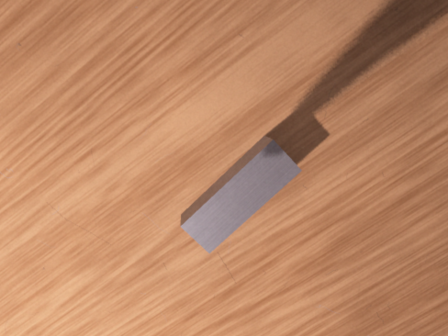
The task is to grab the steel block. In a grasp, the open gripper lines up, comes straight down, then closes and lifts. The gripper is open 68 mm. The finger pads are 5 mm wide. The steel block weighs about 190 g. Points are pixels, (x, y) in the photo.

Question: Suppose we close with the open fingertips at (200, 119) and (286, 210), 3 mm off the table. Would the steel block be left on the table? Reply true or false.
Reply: false
